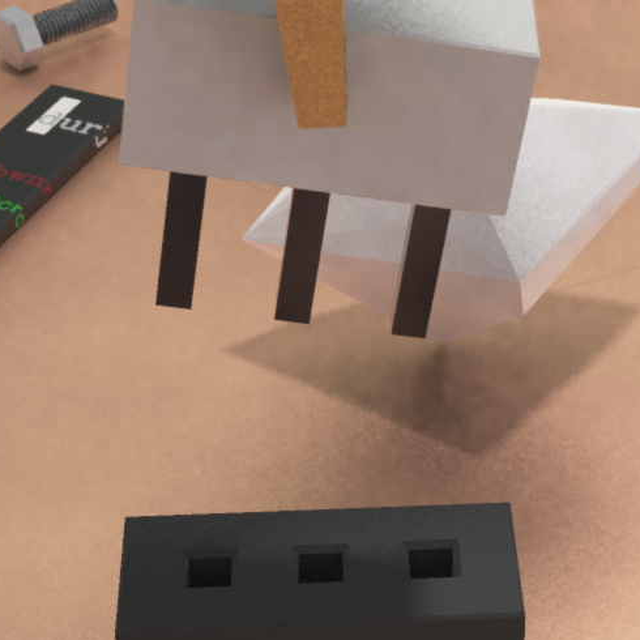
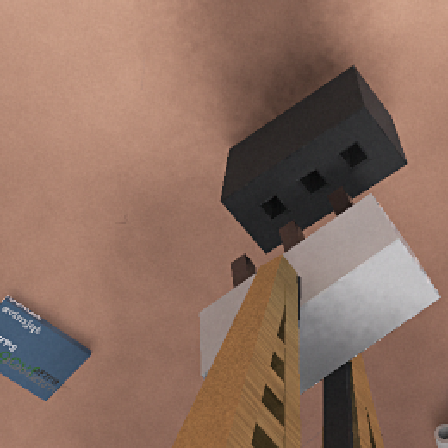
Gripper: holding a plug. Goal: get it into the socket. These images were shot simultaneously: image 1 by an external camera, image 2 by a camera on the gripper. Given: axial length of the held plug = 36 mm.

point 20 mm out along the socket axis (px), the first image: (314, 416)
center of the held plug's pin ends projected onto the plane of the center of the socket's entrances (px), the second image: (290, 167)

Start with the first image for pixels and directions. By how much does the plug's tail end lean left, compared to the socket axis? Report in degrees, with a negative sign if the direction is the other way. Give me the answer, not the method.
-9
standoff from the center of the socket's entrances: 2.85 cm

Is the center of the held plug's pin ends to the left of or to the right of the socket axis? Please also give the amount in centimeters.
0.18 cm left
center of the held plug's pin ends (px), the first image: (292, 312)
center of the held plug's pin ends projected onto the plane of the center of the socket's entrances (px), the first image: (302, 523)
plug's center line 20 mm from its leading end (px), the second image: (306, 281)
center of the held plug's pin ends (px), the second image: (291, 231)
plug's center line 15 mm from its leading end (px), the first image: (311, 188)
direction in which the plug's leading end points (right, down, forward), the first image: [-0.19, 0.79, 0.58]

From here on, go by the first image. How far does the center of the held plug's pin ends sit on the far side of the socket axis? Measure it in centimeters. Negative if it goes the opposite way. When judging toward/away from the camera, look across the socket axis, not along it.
+0.68

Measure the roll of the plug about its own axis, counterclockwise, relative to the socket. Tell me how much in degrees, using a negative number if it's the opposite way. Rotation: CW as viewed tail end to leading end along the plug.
-2

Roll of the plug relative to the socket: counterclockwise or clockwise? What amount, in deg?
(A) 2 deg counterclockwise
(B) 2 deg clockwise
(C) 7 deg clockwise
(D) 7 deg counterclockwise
B
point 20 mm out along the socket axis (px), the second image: (316, 227)
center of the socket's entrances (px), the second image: (313, 183)
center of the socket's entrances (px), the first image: (320, 563)
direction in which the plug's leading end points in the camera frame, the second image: [-0.15, -0.24, 0.96]
